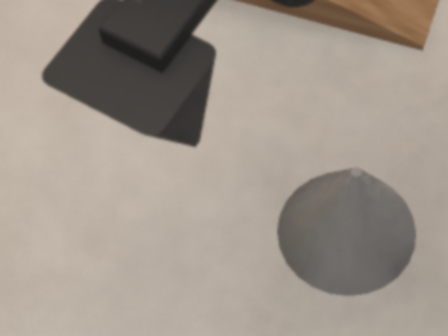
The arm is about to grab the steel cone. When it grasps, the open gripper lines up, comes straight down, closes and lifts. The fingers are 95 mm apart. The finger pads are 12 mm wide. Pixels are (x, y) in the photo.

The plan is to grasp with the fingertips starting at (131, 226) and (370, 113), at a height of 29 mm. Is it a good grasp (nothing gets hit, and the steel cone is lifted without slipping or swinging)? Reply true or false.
false
